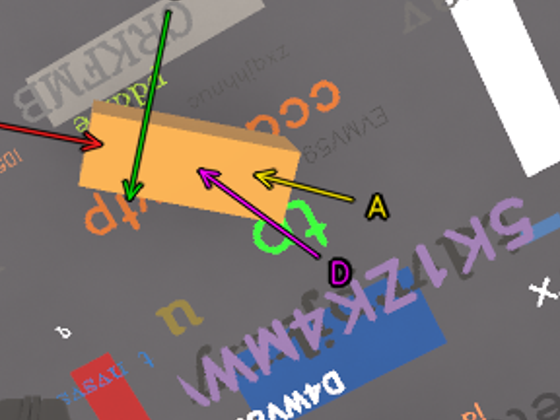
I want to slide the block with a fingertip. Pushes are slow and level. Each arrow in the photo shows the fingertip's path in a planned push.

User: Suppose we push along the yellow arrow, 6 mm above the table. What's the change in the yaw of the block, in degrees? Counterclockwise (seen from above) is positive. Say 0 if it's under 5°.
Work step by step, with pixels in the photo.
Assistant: The push goes from (352, 199) to (257, 175).
In the photo, it goes mostly left.
The center of mass is at (185, 160). Projected to the push's height, it's at (183, 156).
The push's line passes through the center of mass.
Pushing left, through the center of mass, slides it with almost no turn.
Answer: 0
